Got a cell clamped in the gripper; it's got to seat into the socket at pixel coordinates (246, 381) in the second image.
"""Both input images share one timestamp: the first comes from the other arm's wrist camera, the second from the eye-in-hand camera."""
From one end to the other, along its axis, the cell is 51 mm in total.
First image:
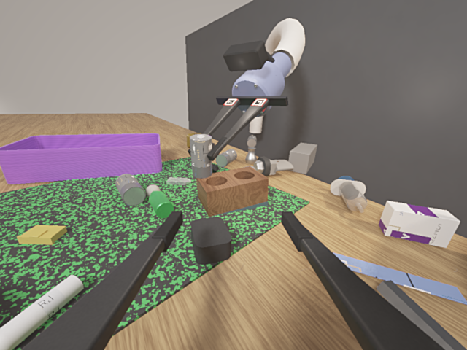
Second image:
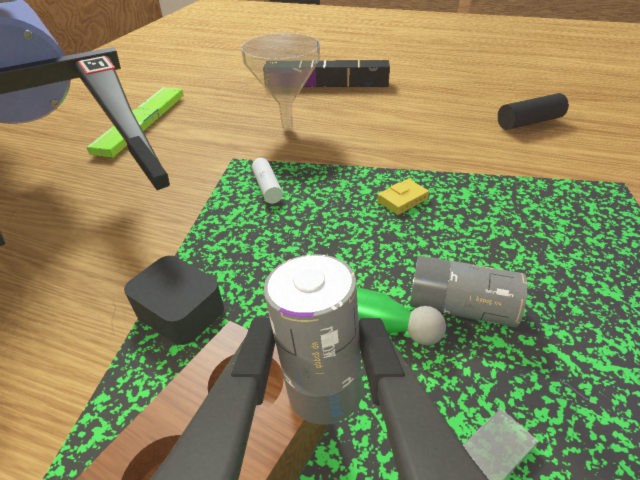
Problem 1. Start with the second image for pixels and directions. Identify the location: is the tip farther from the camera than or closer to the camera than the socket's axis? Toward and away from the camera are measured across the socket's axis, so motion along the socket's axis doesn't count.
closer
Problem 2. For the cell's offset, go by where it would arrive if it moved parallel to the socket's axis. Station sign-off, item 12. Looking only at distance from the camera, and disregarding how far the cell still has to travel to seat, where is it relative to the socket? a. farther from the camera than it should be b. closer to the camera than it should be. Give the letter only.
b
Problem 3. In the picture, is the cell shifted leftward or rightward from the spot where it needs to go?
It's shifted rightward.
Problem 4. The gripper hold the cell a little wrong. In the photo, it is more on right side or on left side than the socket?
Right side
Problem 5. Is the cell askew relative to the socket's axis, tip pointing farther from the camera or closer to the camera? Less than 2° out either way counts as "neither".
closer
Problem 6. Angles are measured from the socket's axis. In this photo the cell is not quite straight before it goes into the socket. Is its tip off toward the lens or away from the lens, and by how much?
Toward the lens, 3°
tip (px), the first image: [202, 173]
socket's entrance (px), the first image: [216, 180]
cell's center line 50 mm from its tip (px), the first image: [200, 137]
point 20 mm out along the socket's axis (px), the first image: [215, 165]
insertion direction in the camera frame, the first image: [0.03, 0.92, 0.40]
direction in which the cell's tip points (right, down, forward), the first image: [-0.04, 0.88, 0.48]
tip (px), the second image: [325, 390]
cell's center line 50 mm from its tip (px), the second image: [309, 281]
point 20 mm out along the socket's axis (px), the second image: [240, 345]
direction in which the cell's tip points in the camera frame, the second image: [0.10, 0.81, 0.58]
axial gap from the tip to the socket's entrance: 1.5 mm
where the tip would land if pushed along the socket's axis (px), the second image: [325, 392]
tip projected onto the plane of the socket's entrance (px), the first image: [202, 174]
